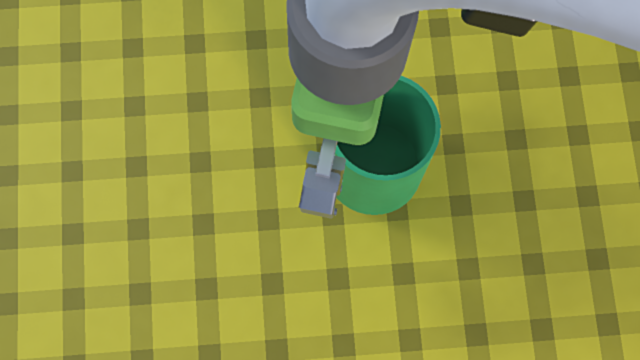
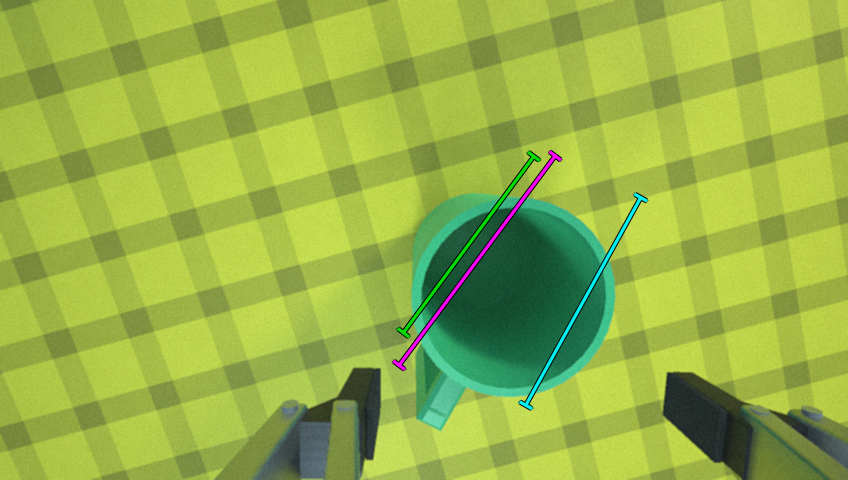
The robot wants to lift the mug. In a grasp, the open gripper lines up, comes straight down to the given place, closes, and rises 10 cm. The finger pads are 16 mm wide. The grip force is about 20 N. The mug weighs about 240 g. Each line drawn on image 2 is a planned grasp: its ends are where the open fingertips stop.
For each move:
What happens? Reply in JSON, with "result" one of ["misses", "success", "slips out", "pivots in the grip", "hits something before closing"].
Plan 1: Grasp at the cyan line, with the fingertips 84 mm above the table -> {"result": "slips out"}
